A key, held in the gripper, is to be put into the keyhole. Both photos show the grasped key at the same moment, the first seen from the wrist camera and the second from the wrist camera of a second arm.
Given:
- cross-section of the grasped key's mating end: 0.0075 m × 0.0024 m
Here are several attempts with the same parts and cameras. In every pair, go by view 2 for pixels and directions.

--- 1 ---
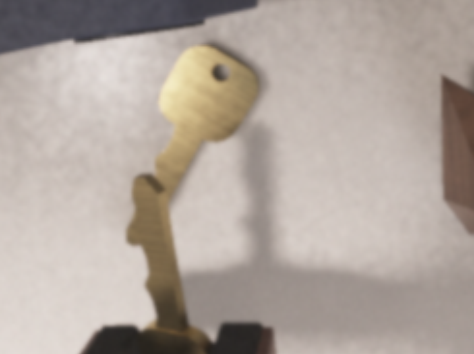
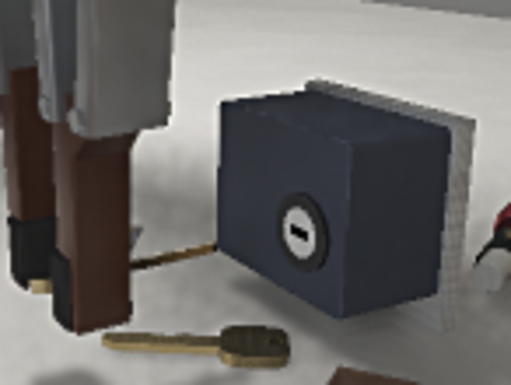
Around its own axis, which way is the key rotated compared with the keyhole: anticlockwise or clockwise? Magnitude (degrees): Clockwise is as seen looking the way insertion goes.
20° anticlockwise
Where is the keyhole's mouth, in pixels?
(299, 232)
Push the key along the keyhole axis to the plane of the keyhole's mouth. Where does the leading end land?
(294, 230)
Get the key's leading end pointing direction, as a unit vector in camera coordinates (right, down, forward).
[0.89, -0.16, 0.43]

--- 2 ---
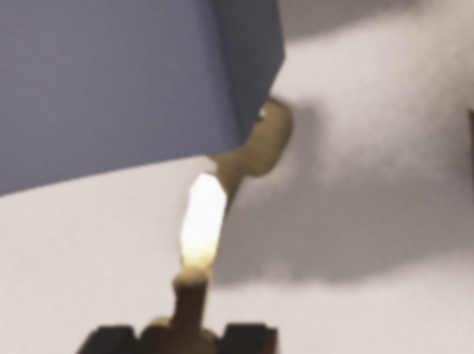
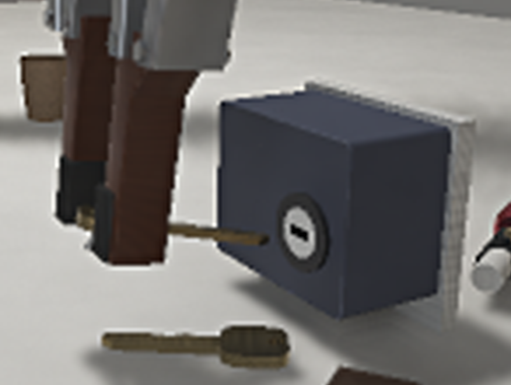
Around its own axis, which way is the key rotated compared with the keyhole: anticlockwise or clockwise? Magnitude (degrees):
6° anticlockwise
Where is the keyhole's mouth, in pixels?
(299, 232)
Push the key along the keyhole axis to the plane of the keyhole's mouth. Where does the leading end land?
(306, 231)
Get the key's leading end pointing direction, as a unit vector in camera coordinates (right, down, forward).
[0.98, 0.12, 0.13]

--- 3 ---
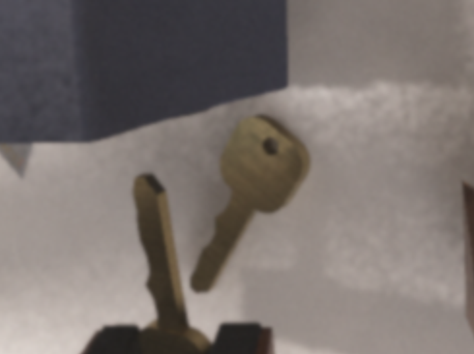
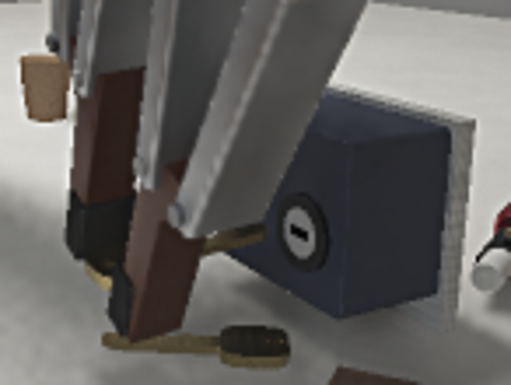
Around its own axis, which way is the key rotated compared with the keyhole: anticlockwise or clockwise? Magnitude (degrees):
0°
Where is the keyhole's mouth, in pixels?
(299, 232)
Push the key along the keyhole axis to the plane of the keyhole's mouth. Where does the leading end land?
(297, 222)
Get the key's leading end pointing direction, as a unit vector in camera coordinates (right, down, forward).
[0.89, -0.20, 0.40]

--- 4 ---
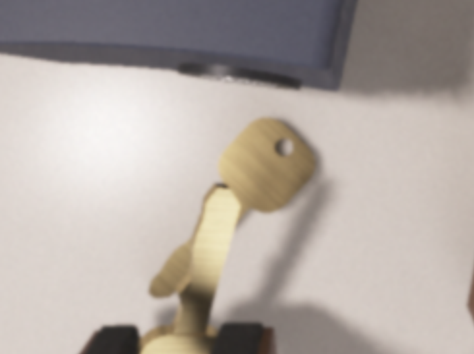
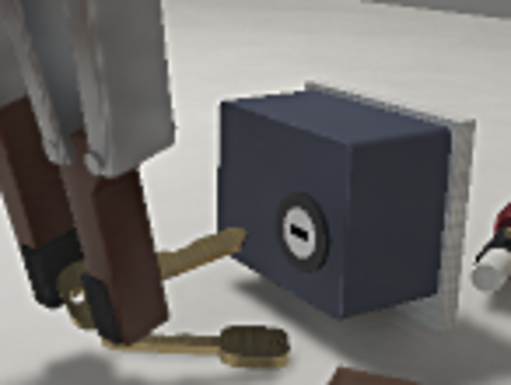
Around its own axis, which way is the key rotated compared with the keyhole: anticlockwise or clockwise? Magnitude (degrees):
30° clockwise
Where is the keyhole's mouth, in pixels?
(299, 232)
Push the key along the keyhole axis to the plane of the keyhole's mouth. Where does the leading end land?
(301, 221)
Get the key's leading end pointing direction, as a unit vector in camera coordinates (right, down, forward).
[0.92, -0.34, 0.20]

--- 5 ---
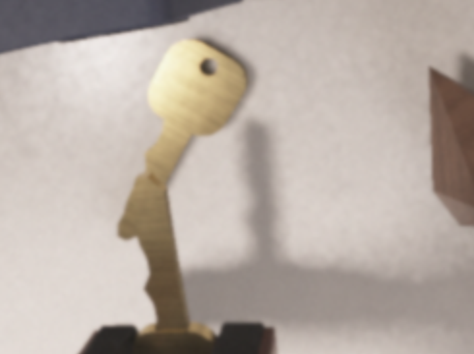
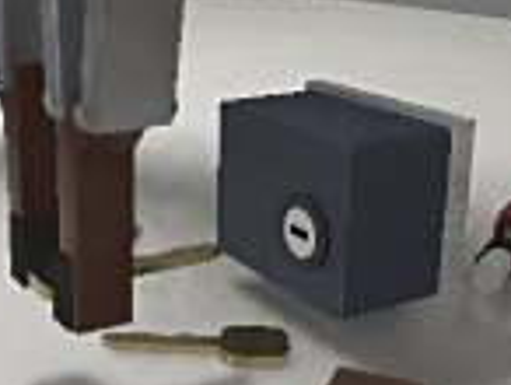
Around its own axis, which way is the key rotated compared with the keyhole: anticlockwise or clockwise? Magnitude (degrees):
0°
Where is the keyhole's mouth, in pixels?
(299, 232)
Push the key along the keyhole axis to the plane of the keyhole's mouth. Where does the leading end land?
(299, 232)
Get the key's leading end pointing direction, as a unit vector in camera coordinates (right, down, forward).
[0.89, -0.14, 0.43]
